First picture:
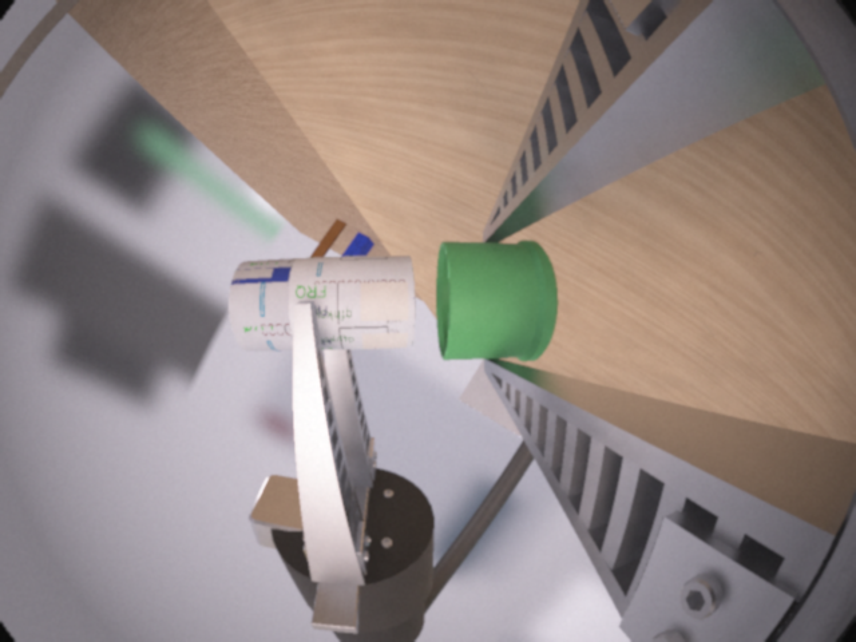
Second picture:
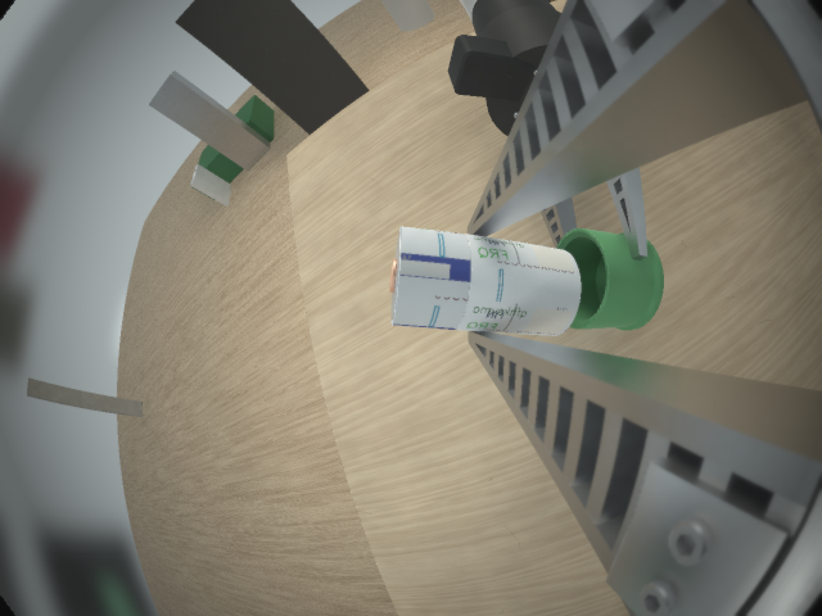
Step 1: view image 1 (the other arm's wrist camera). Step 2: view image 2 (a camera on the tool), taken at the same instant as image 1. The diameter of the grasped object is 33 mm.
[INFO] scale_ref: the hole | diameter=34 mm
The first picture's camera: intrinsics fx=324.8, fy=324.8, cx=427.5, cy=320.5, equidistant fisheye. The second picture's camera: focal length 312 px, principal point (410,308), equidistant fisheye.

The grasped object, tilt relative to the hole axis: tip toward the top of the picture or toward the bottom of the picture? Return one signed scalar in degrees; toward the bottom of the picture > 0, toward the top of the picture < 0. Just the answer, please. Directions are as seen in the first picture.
0

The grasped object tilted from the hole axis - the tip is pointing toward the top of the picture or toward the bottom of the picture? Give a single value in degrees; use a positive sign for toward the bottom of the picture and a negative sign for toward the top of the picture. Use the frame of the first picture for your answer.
0

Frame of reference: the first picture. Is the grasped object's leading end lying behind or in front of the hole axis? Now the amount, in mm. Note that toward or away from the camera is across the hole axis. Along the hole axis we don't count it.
6.0 mm behind

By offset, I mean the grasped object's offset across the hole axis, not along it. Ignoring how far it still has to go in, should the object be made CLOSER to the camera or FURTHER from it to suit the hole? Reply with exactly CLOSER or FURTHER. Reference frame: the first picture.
CLOSER

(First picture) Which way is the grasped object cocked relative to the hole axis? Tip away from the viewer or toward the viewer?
away

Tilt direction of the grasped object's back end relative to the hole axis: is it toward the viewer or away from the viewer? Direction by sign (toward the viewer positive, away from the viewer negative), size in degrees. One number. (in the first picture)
5
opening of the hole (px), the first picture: (441,300)
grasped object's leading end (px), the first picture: (410,301)
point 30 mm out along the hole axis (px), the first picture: (353,302)
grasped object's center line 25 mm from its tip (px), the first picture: (340,303)
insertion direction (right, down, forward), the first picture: [1.00, -0.01, 0.07]
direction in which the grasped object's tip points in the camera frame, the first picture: [0.99, -0.02, 0.15]
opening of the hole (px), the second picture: (575,278)
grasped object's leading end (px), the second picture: (556,292)
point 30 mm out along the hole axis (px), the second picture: (509,275)
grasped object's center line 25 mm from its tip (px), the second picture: (497,285)
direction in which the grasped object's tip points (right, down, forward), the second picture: [0.99, 0.08, 0.11]
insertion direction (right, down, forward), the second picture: [0.99, 0.00, 0.12]
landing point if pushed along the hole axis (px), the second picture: (577,293)
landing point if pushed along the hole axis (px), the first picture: (439,301)

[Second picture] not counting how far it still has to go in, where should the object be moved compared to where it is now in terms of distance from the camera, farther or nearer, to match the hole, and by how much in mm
farther, 1.7 mm

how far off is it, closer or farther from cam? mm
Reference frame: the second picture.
closer, 1.7 mm

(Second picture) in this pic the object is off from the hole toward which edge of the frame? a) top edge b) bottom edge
b

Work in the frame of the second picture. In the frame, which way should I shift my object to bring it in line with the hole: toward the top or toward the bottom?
top
